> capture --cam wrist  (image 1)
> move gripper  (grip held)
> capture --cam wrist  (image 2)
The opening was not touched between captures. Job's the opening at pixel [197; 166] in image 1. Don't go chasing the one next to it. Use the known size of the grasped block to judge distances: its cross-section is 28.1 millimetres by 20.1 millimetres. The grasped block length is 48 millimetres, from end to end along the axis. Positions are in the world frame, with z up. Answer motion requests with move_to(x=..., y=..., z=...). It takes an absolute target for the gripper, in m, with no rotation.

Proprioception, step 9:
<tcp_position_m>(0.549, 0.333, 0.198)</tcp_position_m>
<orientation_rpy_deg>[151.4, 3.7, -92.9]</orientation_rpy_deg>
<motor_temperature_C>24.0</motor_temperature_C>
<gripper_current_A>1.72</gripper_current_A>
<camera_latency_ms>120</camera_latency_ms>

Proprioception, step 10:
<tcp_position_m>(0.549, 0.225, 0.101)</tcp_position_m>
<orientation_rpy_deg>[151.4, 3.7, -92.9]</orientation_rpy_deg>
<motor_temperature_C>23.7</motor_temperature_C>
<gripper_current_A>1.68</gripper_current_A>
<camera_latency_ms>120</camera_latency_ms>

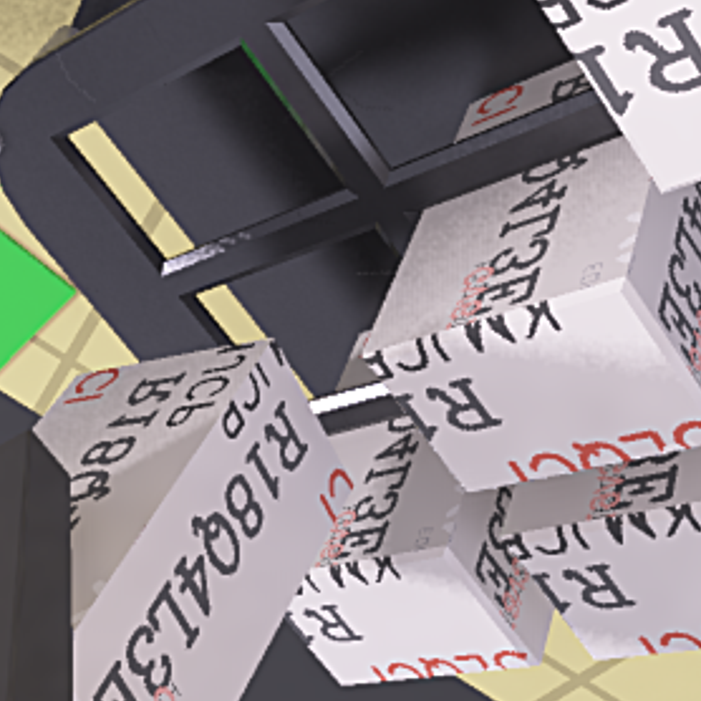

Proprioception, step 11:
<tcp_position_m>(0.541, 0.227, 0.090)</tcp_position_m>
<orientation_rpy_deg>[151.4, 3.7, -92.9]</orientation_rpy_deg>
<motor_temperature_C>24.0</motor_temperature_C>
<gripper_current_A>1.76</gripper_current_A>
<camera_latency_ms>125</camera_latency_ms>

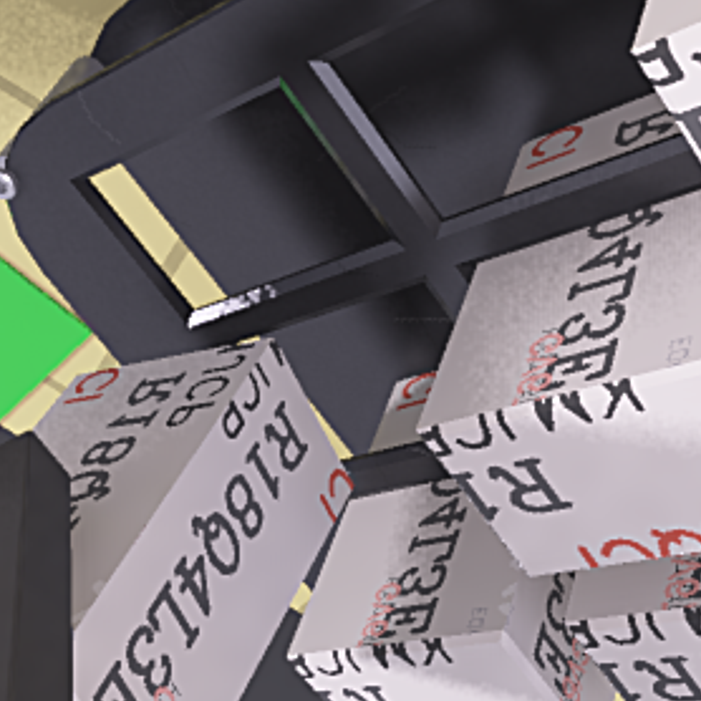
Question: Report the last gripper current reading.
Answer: 1.76 A
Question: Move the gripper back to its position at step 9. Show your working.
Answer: Now at (0.541, 0.227, 0.090)
Move by (0.008, 0.106, 0.108)
x: 0.541 + 0.008 = 0.549
y: 0.227 + 0.106 = 0.333
z: 0.090 + 0.108 = 0.198
So: move_to(x=0.549, y=0.333, z=0.198)
